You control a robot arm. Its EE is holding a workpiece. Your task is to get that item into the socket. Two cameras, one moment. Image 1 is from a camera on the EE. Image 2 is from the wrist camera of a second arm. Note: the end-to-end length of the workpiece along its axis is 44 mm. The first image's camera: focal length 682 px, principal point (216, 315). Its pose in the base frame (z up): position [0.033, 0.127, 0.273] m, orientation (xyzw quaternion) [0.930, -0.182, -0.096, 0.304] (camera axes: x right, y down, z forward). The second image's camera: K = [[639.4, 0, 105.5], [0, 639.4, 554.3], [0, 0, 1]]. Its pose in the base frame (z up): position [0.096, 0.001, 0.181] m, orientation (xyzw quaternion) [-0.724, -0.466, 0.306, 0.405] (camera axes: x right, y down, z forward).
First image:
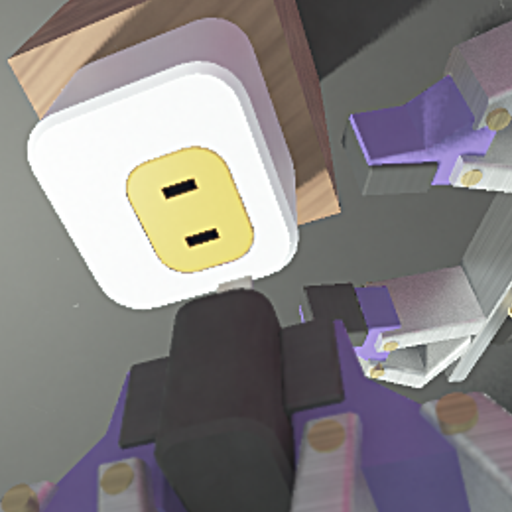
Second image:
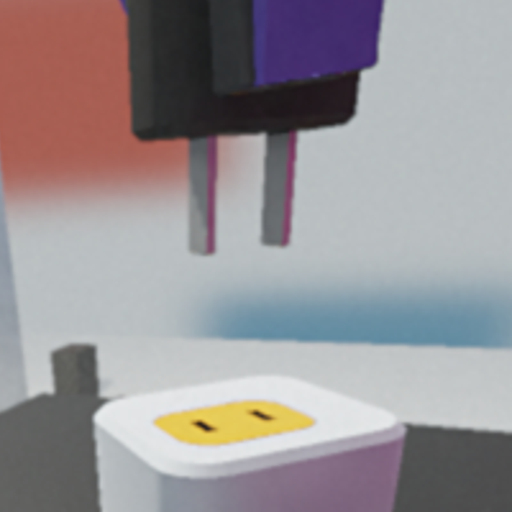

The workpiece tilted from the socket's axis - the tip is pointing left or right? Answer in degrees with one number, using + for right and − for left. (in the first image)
-1
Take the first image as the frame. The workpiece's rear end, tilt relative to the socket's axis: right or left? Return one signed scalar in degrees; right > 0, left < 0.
1
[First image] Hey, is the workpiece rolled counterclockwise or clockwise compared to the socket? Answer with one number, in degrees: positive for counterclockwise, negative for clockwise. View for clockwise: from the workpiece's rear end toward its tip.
-1
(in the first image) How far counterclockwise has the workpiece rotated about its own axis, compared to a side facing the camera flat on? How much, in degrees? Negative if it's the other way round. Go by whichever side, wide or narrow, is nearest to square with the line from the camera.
20
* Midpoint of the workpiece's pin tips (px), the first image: (247, 308)
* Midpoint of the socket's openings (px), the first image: (191, 213)
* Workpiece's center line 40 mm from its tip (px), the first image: (243, 485)
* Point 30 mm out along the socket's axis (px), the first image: (175, 293)
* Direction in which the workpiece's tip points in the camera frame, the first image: [0.05, -0.60, 0.80]
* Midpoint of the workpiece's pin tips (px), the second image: (238, 250)
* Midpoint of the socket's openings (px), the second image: (232, 420)
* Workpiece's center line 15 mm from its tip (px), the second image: (242, 134)
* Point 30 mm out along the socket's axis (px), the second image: (237, 251)
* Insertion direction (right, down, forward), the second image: [0.07, 0.87, 0.48]
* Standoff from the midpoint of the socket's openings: 31.1 mm
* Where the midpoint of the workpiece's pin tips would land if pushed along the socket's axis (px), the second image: (232, 443)
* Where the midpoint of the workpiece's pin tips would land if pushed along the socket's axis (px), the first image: (251, 223)
